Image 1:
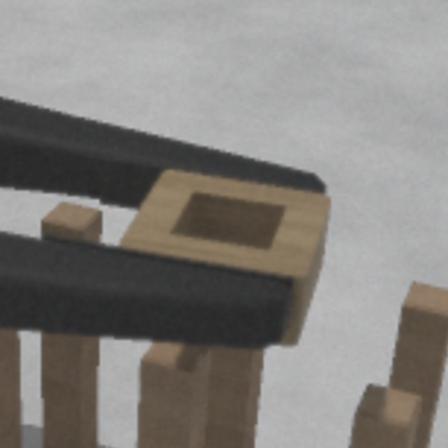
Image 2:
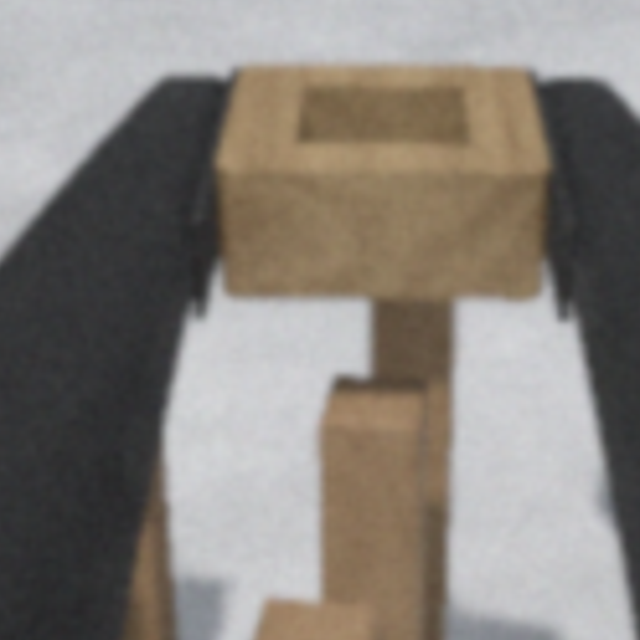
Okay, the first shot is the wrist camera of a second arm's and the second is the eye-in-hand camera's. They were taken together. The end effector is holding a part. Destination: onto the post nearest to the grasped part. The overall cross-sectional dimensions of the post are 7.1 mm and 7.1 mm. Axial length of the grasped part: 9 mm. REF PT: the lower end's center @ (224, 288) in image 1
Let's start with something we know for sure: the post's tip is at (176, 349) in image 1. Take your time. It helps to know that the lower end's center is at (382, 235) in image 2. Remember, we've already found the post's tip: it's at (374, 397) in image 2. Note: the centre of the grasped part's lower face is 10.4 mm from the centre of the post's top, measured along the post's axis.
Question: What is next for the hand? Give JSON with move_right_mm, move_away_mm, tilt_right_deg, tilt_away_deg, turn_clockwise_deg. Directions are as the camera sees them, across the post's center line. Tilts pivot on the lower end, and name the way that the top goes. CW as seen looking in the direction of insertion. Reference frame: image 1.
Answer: {"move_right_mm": -5.4, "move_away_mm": 1.5, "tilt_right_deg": 0, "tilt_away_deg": 0, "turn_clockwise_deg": 7}

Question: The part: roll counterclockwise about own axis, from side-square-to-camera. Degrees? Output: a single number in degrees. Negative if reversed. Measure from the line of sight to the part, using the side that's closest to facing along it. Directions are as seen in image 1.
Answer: -10
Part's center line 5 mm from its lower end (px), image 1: (227, 252)
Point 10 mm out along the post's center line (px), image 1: (180, 281)
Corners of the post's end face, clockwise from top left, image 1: (162, 331), (207, 343), (190, 367), (144, 355)
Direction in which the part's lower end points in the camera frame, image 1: [-0.08, 0.86, 0.51]
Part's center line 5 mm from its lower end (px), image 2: (383, 171)
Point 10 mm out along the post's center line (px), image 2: (375, 273)
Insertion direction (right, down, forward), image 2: [-0.01, 0.93, 0.37]
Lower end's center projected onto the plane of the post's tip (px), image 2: (381, 360)
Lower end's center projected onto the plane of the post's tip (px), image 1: (218, 359)

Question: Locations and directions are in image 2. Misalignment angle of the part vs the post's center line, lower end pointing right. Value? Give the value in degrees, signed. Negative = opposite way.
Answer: 0
